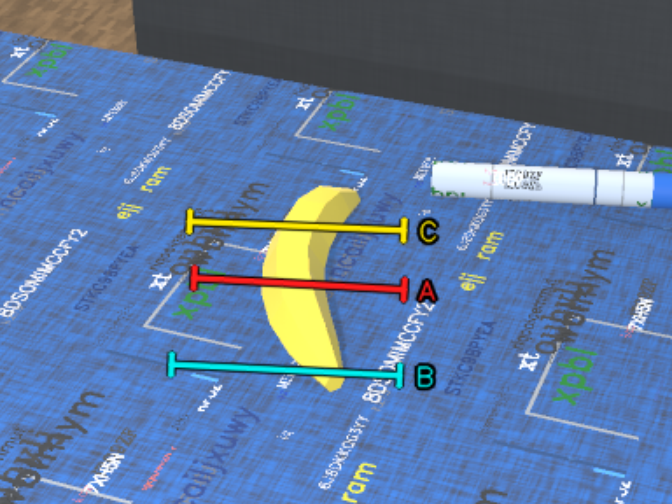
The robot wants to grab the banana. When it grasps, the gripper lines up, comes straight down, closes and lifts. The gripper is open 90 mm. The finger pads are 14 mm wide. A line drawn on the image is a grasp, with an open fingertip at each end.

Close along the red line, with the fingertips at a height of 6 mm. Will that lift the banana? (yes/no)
yes
